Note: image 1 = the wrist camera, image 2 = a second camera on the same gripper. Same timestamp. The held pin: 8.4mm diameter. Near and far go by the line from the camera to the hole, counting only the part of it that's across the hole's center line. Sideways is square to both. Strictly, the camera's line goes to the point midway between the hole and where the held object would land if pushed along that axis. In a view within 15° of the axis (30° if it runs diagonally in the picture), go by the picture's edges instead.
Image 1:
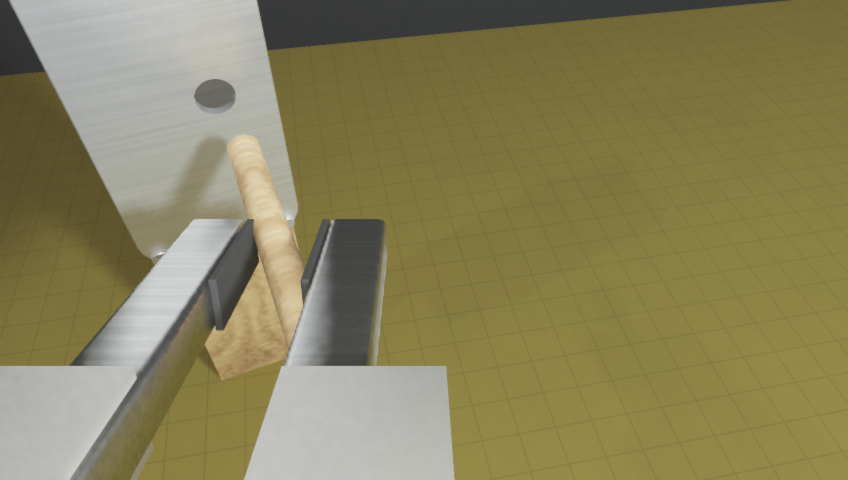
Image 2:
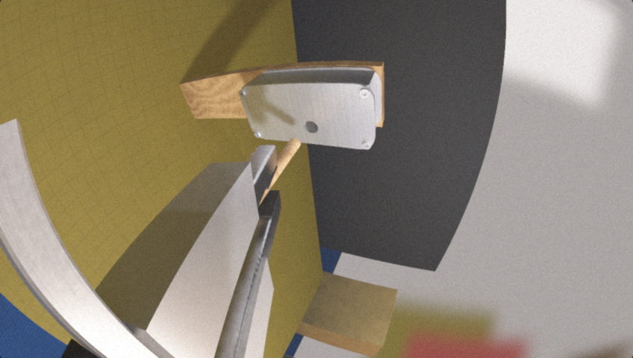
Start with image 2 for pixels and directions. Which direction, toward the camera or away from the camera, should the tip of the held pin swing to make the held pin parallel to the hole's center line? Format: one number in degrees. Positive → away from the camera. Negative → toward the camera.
1
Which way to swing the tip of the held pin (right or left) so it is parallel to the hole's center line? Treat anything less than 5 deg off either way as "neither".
neither
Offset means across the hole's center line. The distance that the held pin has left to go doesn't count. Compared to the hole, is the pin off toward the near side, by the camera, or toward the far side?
Toward the far side, 6 mm.
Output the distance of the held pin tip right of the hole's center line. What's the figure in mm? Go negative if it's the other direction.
-3
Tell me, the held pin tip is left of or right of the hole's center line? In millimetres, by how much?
Left, 3 mm
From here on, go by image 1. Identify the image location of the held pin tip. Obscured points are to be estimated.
[242, 145]
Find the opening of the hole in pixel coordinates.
[215, 96]
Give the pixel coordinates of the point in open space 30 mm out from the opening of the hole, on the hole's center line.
[237, 165]
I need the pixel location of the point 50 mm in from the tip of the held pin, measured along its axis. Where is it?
[291, 291]
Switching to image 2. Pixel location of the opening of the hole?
[311, 127]
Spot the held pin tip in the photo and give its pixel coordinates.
[295, 141]
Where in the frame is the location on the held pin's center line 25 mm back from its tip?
[278, 165]
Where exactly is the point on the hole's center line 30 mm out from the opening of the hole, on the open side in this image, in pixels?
[293, 153]
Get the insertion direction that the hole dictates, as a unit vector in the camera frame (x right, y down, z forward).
[0.36, -0.71, 0.61]
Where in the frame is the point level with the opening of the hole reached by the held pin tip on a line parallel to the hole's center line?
[304, 130]
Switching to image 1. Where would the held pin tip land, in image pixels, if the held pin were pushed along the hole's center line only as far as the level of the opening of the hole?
[231, 114]
